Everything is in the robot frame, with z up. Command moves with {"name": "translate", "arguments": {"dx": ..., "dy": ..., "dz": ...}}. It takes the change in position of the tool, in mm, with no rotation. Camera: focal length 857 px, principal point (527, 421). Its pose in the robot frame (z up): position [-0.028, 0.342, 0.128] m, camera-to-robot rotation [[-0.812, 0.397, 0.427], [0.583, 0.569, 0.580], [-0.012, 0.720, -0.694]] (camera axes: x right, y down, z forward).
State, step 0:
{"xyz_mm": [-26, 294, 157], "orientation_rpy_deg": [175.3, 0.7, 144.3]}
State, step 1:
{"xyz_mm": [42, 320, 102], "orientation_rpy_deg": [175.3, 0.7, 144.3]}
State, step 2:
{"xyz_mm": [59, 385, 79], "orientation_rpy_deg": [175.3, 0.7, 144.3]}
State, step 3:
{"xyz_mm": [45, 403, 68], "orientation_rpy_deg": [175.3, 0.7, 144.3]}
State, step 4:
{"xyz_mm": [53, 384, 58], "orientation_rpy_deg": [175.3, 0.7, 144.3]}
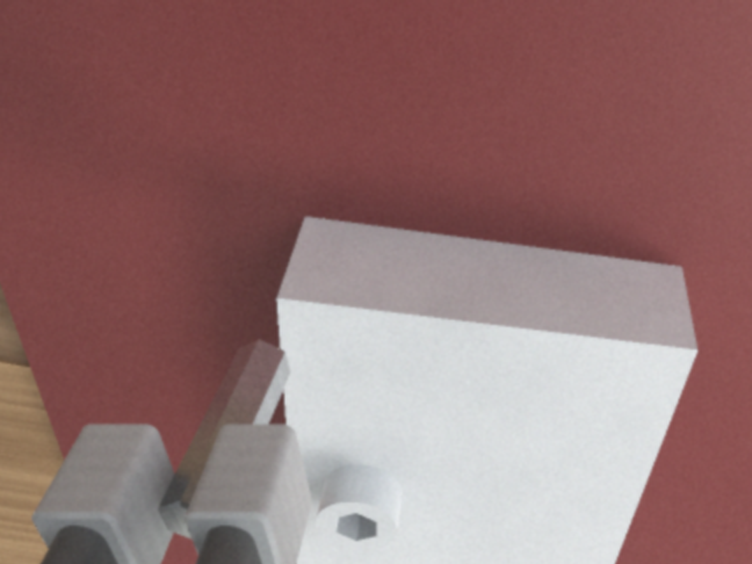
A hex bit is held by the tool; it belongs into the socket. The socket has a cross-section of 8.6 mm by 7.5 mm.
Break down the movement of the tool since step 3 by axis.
[8, -19, -10]
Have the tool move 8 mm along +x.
{"name": "translate", "arguments": {"dx": 8, "dy": 0, "dz": 0}}
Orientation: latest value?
[175.3, 0.7, 144.3]
